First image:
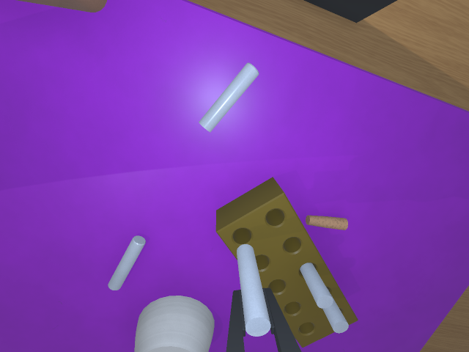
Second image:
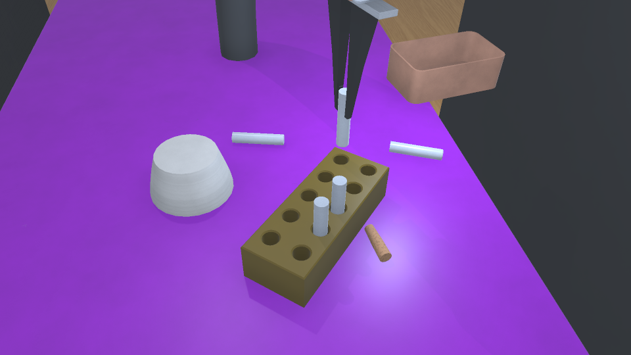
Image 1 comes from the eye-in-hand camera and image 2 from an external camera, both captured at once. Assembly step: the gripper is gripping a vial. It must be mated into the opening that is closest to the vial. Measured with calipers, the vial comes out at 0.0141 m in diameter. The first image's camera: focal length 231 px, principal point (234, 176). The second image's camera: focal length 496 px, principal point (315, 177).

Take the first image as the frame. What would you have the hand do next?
It's lined up and straight, so guide it straight in.
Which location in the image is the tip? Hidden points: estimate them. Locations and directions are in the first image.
(245, 250)
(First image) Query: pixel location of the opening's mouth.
(242, 237)
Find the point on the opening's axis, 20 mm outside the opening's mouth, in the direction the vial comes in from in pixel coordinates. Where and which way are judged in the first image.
(244, 250)
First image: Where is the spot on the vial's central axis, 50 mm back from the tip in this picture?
(253, 300)
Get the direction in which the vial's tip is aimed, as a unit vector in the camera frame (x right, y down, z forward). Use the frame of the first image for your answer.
[-0.06, -0.31, 0.95]
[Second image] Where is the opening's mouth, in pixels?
(340, 159)
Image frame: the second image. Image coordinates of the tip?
(342, 143)
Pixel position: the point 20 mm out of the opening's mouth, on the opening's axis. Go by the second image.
(341, 145)
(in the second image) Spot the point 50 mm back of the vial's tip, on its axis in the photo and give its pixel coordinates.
(344, 105)
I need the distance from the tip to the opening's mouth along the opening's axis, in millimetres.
21.5 mm
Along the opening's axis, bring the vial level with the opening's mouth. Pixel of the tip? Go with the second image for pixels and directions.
(341, 158)
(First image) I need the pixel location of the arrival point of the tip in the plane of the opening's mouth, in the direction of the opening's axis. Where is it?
(242, 236)
